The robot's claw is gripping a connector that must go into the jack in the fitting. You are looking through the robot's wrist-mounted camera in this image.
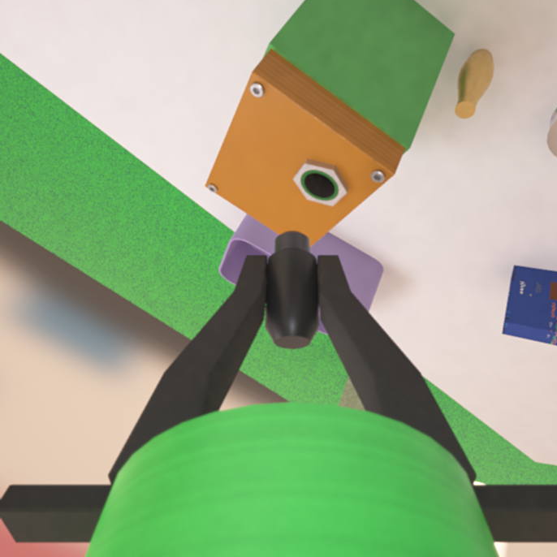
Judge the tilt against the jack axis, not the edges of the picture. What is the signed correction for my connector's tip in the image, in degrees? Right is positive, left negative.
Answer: 22°
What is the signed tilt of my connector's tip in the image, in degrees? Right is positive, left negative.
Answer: -22°
